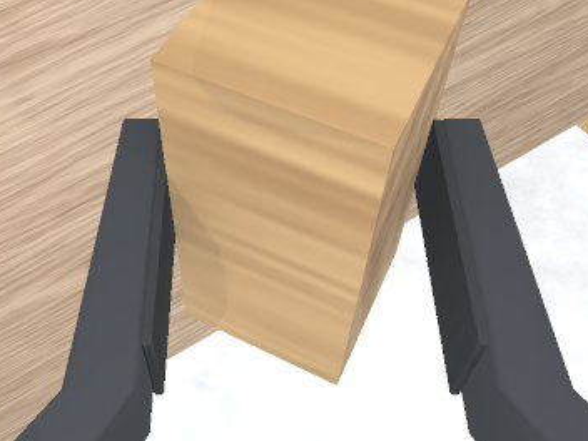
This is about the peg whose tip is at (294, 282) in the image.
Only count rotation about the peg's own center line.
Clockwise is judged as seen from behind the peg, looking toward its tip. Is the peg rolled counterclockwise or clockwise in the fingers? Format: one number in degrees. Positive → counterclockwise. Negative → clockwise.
-26.8
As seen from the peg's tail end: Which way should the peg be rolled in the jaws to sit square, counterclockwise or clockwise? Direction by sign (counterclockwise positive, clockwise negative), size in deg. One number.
+26.8
